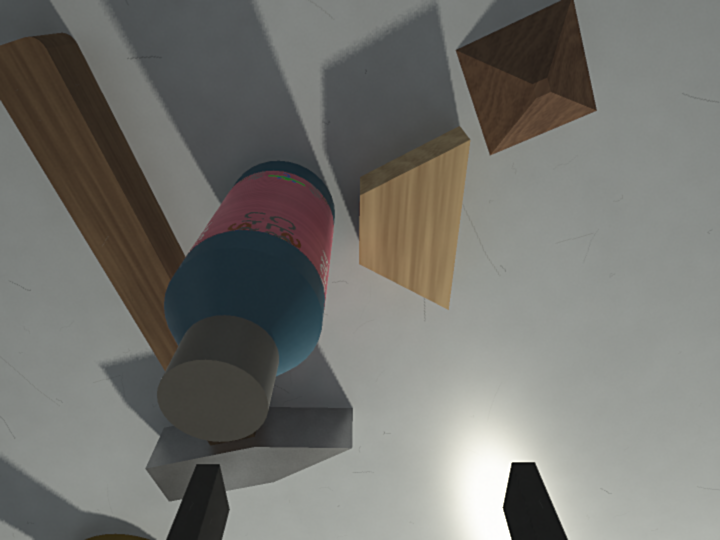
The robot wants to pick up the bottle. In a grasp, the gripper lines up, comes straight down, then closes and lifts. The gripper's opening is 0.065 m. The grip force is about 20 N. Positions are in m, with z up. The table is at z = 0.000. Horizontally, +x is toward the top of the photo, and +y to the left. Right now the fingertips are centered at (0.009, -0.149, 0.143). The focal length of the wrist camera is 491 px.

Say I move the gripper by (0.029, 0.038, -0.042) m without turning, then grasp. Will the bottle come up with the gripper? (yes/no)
no

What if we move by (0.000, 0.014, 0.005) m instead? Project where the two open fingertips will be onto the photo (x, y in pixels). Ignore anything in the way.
(156, 507) and (448, 505)

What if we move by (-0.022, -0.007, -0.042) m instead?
(285, 420) and (484, 418)

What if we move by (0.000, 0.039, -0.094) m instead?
(184, 281) and (347, 280)

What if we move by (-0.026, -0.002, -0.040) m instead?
(269, 432) and (468, 431)
